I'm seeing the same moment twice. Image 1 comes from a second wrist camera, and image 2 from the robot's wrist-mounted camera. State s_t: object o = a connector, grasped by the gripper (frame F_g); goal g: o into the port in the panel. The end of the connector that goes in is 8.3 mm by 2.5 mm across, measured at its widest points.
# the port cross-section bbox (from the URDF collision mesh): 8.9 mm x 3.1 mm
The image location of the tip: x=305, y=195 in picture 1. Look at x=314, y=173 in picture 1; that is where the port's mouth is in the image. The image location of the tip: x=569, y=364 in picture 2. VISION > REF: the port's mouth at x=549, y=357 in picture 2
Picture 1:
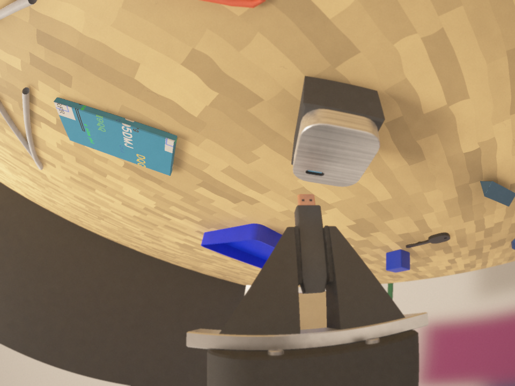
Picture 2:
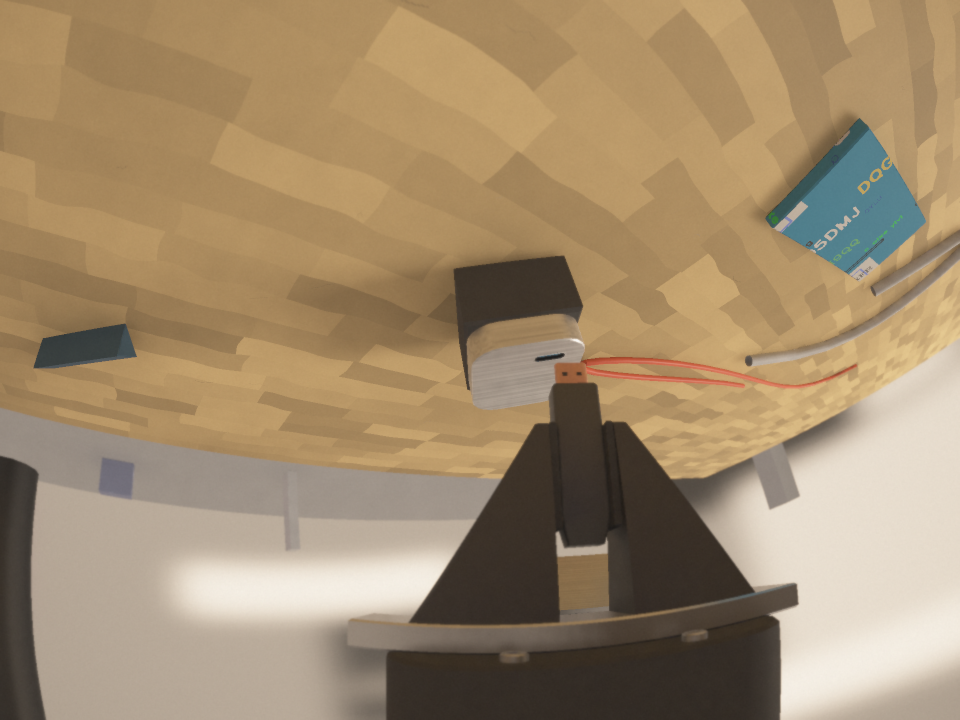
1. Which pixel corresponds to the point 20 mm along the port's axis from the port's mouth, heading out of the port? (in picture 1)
x=312, y=212
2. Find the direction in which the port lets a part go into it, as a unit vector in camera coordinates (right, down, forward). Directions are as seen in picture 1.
[0.17, -0.87, 0.46]
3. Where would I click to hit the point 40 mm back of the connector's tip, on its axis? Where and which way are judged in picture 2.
x=583, y=523
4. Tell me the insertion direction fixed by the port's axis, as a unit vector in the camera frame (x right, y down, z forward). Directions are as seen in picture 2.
[-0.17, -0.86, 0.48]
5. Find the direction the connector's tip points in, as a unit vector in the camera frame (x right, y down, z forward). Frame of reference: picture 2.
[0.00, -0.88, 0.48]
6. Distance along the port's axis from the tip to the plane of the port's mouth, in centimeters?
0.75 cm
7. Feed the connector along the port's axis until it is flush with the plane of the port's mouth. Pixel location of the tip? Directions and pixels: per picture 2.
x=562, y=339
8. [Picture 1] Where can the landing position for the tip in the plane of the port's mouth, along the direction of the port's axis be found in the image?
x=306, y=181
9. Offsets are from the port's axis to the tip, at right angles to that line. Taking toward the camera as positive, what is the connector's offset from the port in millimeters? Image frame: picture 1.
-8.1 mm
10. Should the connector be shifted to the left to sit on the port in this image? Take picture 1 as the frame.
No
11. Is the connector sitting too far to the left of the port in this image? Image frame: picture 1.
Yes
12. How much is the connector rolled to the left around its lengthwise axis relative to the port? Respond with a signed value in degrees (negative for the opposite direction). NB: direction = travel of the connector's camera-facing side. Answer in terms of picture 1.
0
